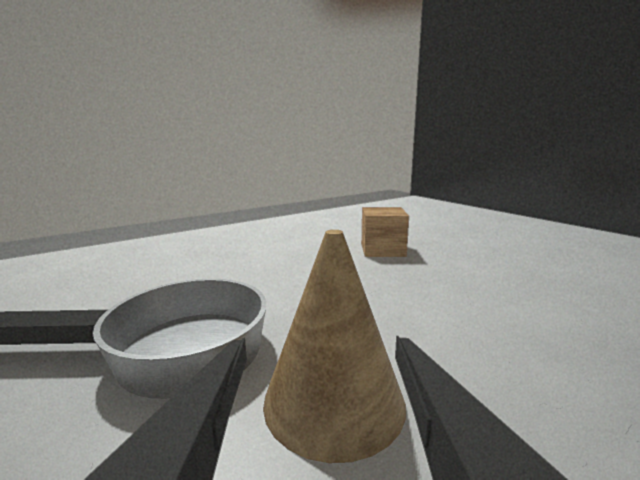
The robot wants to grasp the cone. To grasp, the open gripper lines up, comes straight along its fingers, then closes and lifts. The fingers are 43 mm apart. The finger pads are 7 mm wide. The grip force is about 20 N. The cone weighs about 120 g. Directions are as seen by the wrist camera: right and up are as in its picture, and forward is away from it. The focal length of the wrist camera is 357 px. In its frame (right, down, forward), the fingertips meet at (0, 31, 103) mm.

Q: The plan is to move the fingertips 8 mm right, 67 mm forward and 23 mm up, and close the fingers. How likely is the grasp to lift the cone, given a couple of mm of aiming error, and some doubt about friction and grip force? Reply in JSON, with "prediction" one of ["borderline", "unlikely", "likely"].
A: {"prediction": "unlikely"}

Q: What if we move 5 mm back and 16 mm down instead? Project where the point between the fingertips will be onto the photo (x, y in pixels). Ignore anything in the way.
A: (320, 413)
